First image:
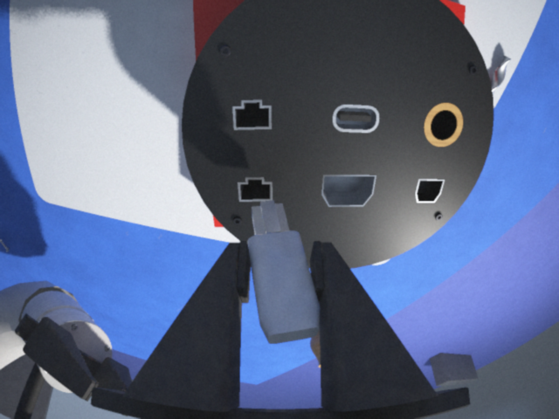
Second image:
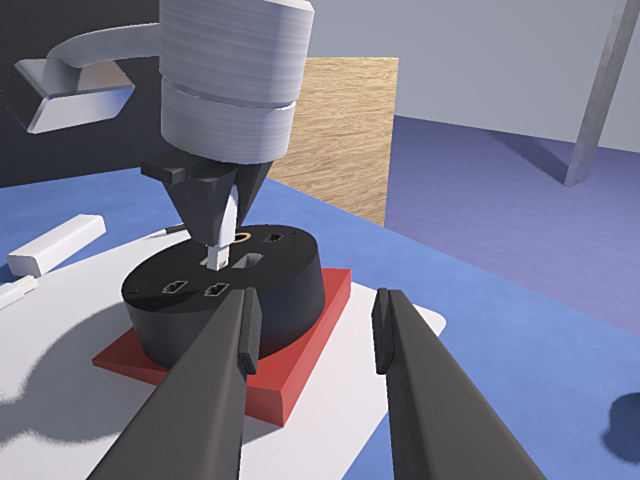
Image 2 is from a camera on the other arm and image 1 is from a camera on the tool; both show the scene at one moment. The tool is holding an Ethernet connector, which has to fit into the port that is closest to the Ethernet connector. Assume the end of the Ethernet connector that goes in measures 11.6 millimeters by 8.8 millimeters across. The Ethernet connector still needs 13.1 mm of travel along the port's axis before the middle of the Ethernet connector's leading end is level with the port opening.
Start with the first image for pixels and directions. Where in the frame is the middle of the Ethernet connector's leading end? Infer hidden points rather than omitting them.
(267, 210)
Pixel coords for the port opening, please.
(255, 191)
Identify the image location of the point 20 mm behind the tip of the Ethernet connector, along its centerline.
(275, 254)
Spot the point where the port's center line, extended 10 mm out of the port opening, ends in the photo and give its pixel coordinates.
(254, 204)
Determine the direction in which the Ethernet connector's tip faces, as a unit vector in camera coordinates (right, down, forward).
[-0.18, -0.72, 0.67]
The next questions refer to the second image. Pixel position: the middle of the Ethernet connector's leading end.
(217, 266)
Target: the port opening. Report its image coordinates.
(217, 289)
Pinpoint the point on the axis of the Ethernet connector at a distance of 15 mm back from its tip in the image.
(219, 242)
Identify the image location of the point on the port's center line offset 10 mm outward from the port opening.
(213, 274)
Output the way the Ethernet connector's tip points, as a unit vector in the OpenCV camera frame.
[-0.15, 0.94, 0.32]
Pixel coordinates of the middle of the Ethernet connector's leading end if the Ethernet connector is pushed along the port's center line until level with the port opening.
(222, 285)
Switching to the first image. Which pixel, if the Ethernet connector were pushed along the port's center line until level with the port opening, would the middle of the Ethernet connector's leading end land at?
(267, 193)
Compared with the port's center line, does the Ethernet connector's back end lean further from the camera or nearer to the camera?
Further
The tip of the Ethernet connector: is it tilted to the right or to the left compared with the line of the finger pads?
Left
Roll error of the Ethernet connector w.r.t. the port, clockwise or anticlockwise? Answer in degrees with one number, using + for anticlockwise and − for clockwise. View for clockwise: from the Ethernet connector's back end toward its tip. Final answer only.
0.0
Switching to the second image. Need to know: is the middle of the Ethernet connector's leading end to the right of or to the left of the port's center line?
Right
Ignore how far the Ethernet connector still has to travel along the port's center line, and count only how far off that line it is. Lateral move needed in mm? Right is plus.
-3.7 mm
